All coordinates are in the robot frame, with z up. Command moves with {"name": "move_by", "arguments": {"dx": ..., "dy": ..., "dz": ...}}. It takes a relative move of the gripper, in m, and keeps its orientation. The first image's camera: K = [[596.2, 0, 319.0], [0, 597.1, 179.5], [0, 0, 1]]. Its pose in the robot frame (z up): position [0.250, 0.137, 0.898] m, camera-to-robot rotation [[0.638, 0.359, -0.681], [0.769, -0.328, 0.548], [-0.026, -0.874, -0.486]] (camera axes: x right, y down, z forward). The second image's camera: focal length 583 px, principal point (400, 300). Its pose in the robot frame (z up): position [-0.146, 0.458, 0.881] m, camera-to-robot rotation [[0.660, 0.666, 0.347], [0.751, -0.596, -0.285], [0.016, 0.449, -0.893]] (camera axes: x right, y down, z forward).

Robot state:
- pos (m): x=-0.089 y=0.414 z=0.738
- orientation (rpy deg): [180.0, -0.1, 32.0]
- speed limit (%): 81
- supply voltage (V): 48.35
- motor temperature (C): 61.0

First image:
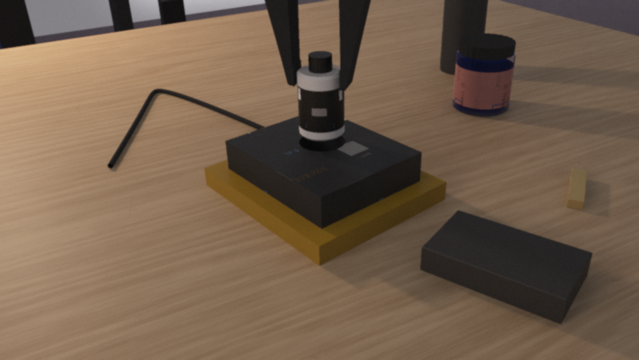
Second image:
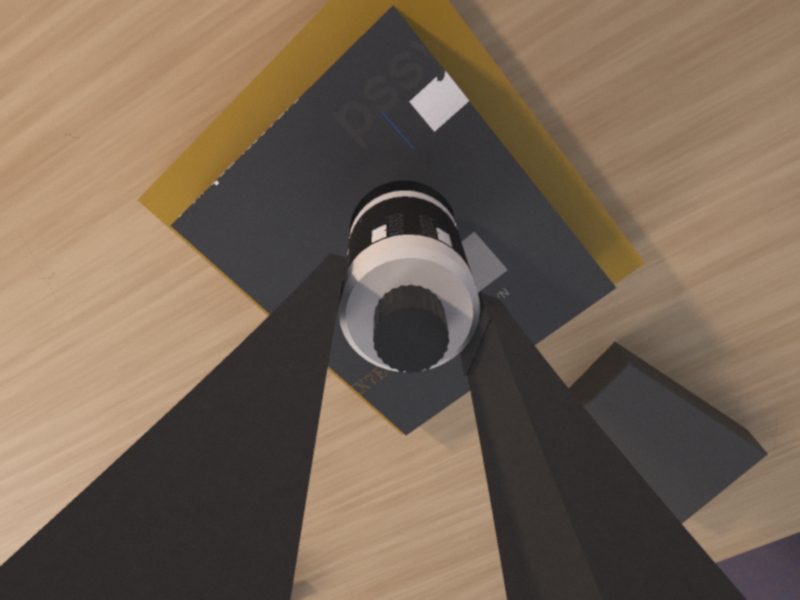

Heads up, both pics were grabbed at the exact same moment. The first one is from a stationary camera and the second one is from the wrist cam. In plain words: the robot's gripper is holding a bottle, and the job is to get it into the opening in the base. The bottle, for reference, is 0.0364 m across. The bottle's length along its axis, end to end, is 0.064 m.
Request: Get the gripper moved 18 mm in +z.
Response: {"name": "move_by", "arguments": {"dx": 0.000, "dy": 0.000, "dz": 0.018}}

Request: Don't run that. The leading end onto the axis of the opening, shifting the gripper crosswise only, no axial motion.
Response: {"name": "move_by", "arguments": {"dx": 0.000, "dy": 0.000, "dz": 0.000}}
